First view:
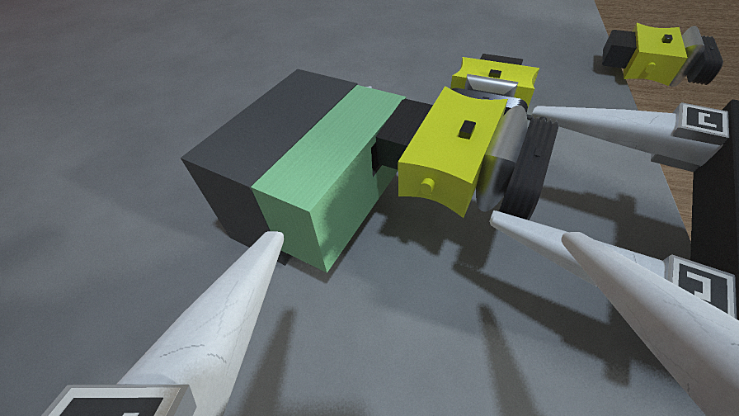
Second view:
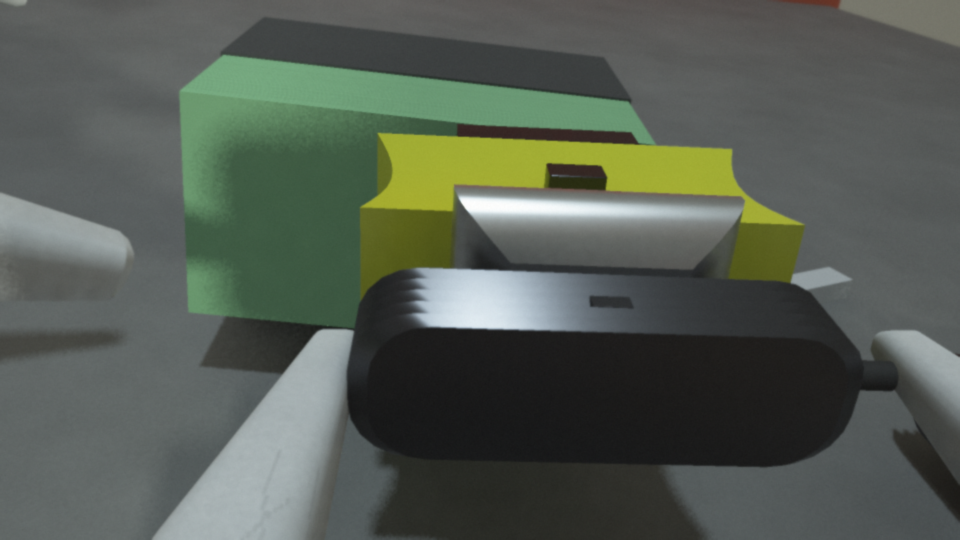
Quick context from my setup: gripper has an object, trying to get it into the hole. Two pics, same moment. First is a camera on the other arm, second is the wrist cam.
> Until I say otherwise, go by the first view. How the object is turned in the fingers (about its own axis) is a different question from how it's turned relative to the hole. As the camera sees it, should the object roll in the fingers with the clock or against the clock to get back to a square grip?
against the clock
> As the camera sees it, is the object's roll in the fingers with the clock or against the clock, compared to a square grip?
with the clock
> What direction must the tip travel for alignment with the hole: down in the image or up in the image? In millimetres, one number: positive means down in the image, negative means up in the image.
6.6
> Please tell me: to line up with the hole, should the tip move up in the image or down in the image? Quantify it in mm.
Down, 6.6 mm
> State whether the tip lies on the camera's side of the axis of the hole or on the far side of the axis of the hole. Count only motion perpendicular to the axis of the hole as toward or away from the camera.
Camera's side
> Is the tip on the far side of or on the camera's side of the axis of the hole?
Camera's side
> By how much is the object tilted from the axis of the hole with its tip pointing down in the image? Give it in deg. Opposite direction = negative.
1
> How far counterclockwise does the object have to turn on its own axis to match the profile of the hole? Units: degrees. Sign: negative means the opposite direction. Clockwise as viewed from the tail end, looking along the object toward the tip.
-3
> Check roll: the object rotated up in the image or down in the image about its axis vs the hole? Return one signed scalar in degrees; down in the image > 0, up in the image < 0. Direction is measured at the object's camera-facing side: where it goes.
3
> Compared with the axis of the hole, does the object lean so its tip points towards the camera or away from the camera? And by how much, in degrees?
Towards, 1°
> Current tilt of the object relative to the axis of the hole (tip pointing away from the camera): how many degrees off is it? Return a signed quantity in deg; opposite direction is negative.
-1
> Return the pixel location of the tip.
x=390, y=130
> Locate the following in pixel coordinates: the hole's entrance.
x=387, y=143
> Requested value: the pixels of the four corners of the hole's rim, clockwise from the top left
x=401, y=112, x=400, y=139, x=373, y=175, x=372, y=148
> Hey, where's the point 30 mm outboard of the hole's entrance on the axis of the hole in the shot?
x=442, y=160
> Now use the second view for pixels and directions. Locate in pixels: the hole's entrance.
x=527, y=205
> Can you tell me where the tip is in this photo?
x=539, y=170
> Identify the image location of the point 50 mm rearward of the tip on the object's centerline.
x=578, y=299
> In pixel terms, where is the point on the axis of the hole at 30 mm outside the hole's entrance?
x=538, y=276
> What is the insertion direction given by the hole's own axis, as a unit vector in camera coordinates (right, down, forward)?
[-0.01, -0.44, 0.90]
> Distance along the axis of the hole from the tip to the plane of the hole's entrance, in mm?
0.9 mm
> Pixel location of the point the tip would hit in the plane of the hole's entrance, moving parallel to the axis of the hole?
x=539, y=168
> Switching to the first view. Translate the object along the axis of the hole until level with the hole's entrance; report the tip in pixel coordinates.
x=388, y=130
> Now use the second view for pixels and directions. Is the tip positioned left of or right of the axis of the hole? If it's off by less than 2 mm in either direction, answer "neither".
Right
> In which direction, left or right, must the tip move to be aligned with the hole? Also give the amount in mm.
Left, 3.6 mm
